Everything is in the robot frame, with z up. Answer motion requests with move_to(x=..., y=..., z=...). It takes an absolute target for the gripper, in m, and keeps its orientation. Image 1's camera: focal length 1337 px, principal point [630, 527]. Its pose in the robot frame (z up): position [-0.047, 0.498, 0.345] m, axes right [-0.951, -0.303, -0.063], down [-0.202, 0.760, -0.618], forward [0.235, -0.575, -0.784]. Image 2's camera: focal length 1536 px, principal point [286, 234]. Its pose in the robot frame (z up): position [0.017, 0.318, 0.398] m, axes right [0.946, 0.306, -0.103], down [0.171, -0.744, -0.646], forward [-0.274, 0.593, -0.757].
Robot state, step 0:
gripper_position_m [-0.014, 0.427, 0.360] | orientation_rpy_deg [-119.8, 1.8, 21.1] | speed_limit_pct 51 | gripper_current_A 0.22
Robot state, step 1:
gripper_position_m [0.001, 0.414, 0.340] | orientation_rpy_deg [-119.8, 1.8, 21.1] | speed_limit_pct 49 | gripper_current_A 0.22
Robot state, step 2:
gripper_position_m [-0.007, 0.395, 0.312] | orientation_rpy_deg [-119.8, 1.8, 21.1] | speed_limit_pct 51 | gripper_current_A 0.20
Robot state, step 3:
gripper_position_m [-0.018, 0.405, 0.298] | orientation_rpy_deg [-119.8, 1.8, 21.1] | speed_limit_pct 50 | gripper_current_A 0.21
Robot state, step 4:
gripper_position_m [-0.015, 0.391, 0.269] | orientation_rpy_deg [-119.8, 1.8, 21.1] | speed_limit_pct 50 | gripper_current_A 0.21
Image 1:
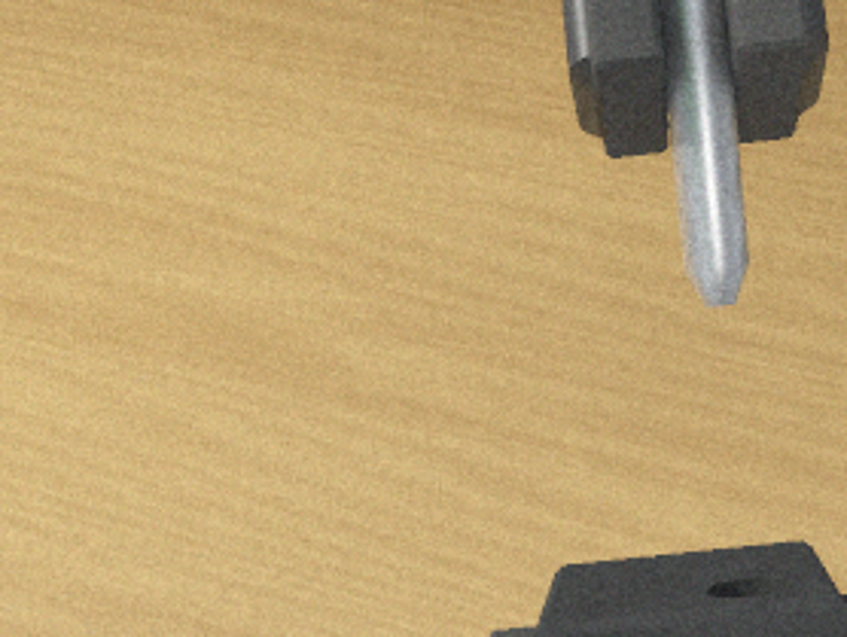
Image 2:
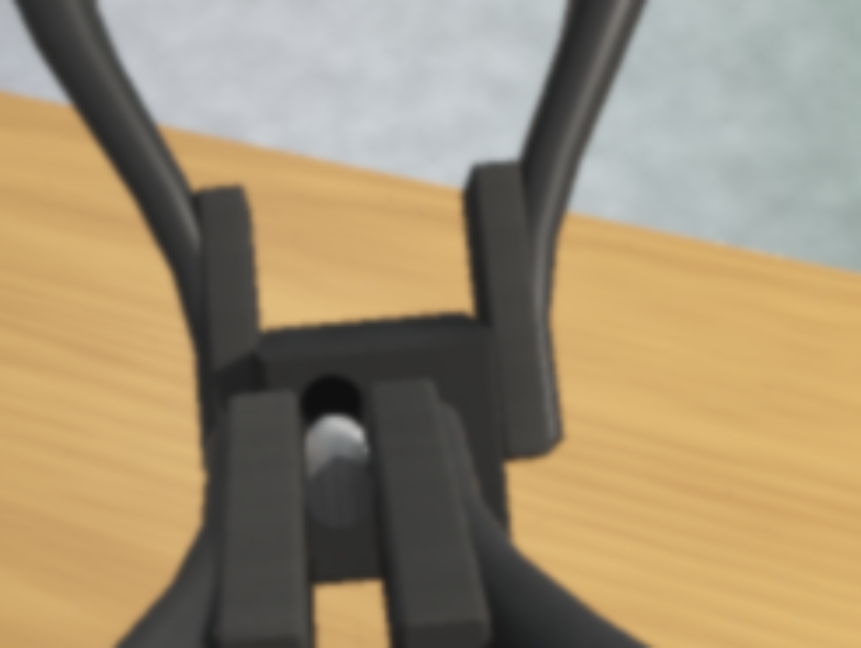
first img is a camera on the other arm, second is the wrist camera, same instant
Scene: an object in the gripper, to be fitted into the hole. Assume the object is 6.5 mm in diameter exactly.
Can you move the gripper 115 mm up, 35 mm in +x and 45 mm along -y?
move_to(x=0.020, y=0.346, z=0.384)
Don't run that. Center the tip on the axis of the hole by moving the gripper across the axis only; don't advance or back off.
move_to(x=-0.015, y=0.391, z=0.269)
